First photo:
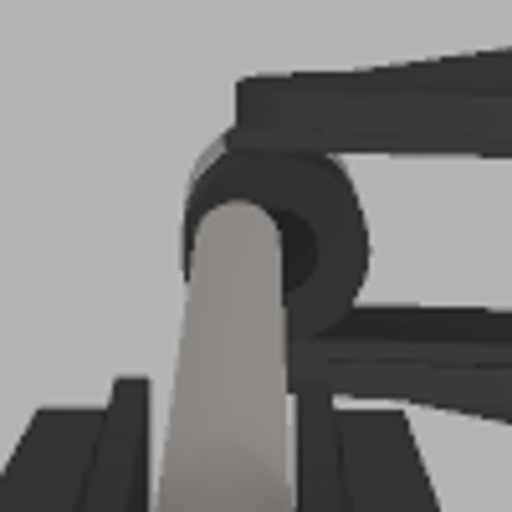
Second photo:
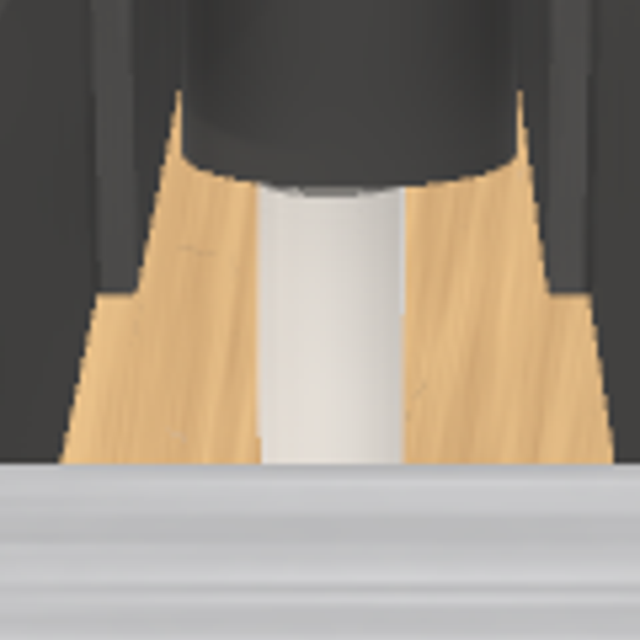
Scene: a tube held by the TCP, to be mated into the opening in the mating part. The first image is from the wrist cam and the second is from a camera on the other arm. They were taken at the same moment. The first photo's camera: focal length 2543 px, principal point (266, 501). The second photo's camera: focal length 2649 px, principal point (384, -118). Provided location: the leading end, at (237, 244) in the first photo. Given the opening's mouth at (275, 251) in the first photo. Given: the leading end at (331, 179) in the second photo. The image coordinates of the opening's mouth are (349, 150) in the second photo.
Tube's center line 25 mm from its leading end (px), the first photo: (234, 292)
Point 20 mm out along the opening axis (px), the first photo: (279, 289)
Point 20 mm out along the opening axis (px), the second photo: (350, 498)
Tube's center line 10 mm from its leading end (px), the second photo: (331, 348)
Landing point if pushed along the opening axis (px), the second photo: (331, 136)
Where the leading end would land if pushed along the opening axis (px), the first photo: (237, 240)
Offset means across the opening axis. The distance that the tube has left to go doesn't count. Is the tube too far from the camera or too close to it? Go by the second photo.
Too far from the camera, by 4 mm.
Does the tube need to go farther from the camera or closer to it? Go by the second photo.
Closer to the camera, by 4 mm.
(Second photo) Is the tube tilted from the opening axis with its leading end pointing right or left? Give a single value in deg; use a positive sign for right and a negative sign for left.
0
